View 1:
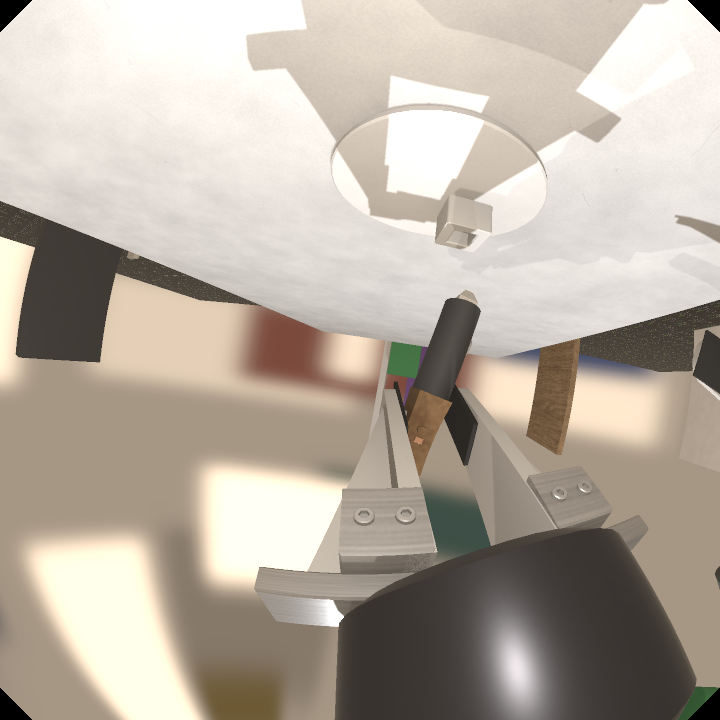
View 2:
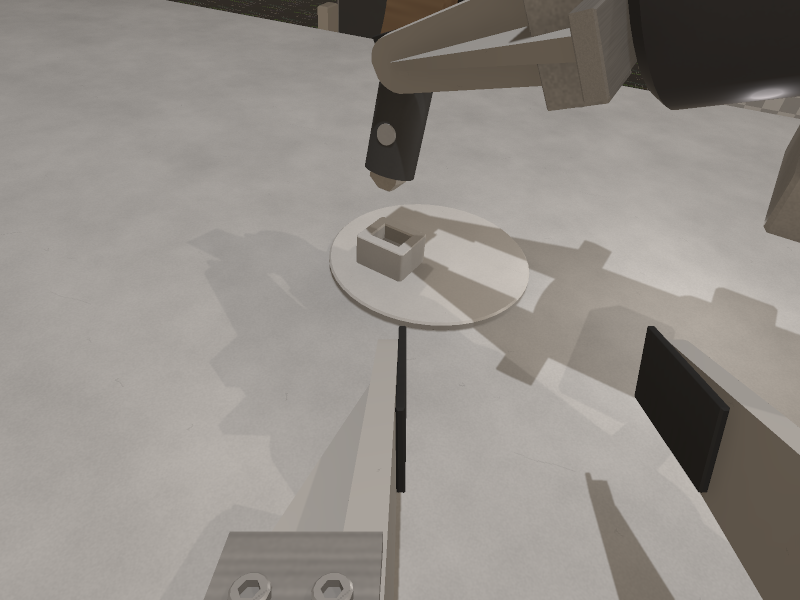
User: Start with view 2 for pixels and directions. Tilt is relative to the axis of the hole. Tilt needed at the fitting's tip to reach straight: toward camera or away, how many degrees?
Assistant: Away, 10.5°
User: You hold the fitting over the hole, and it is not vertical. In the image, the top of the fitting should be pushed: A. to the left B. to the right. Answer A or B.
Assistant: A
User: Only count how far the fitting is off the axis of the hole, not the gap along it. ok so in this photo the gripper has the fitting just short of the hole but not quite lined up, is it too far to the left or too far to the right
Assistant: too far to the left
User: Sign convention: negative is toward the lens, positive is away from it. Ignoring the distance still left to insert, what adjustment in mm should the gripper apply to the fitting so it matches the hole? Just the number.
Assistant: 3.9
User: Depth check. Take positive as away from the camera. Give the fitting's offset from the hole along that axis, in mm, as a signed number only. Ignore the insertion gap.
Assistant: -3.9
